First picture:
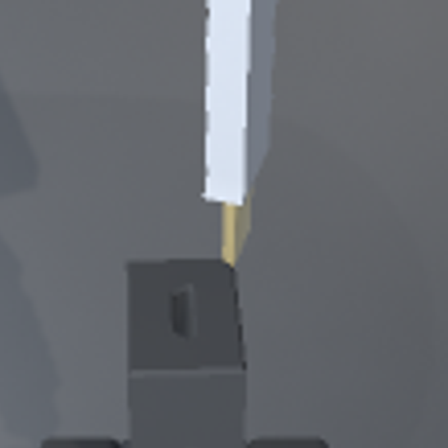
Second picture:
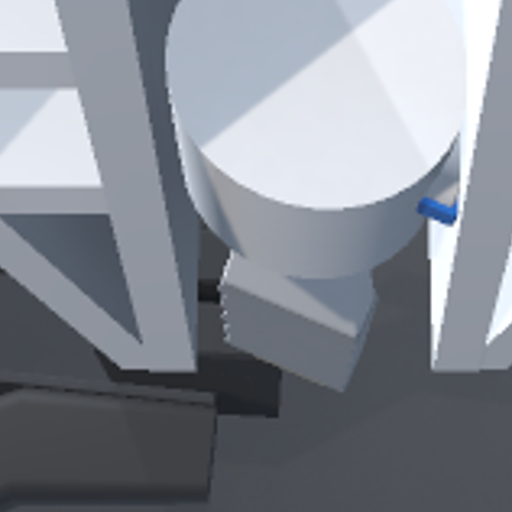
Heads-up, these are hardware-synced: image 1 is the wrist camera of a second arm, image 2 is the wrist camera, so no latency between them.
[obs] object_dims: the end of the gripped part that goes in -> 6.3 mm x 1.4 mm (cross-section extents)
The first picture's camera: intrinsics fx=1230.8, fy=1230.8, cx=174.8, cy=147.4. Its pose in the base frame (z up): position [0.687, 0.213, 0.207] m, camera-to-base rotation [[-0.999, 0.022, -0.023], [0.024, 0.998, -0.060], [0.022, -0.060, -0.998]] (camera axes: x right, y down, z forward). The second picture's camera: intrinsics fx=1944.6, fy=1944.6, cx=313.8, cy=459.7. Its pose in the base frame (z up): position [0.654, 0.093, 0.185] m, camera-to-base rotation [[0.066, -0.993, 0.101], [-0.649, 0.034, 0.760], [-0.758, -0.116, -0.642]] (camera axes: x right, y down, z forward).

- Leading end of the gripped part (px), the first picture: (235,246)
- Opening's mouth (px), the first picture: (183,311)
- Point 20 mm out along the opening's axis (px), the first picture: (183,136)
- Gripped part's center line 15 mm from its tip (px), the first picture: (239,121)
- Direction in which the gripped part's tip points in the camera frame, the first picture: [0.00, 0.81, 0.58]
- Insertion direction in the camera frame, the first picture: [0.00, 0.81, 0.58]
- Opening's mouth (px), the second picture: (191,291)
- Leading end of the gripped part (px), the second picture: (292,363)
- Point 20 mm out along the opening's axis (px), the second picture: (180,240)
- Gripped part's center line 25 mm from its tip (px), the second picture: (296,310)
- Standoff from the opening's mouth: 0.4 mm
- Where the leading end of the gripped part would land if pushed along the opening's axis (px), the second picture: (292,364)
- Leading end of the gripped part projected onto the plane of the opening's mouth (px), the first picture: (235,249)
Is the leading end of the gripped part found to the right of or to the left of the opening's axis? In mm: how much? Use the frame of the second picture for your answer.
8.3 mm right
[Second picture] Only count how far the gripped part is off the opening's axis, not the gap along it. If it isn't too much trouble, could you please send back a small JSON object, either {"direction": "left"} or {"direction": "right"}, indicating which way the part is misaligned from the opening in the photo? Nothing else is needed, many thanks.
{"direction": "right"}
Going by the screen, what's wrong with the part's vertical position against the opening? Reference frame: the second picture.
It's low
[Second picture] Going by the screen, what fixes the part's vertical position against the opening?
Bring it higher
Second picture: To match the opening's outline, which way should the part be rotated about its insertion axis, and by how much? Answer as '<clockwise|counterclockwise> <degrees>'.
counterclockwise 19.8
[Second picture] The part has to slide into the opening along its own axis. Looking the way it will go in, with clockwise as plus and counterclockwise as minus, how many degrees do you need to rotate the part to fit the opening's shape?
-19.8°
